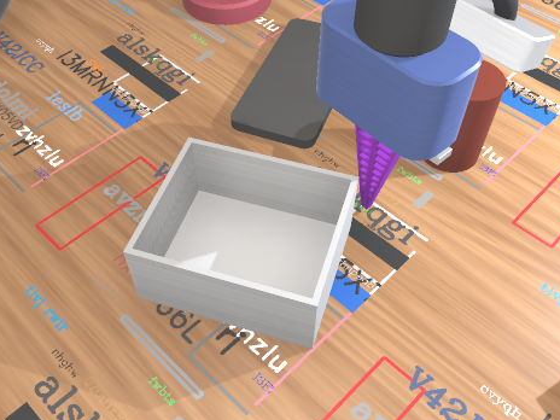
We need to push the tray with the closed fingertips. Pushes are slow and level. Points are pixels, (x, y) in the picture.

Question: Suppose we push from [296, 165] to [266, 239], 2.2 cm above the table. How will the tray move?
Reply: It slides, and turns clockwise by about 20° (seen from above).
